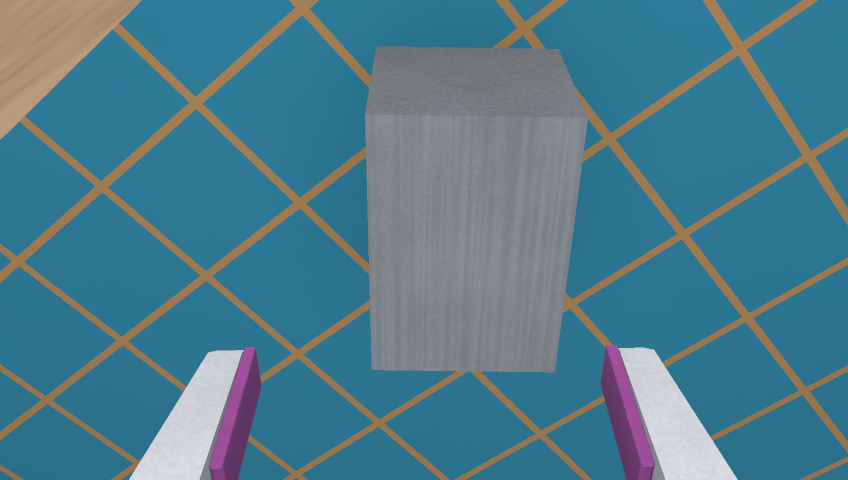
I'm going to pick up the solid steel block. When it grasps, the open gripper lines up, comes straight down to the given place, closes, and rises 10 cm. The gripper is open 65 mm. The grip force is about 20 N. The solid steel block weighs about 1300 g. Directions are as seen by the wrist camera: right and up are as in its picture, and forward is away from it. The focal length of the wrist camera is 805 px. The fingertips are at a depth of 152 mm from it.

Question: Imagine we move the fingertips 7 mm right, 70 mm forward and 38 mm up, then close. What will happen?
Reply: It's held firmly, and lifts cleanly.

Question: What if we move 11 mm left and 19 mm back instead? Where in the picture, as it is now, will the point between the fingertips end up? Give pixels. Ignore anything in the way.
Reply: (366, 383)

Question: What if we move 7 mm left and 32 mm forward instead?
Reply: (398, 343)

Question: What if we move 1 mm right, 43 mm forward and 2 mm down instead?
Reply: (431, 344)
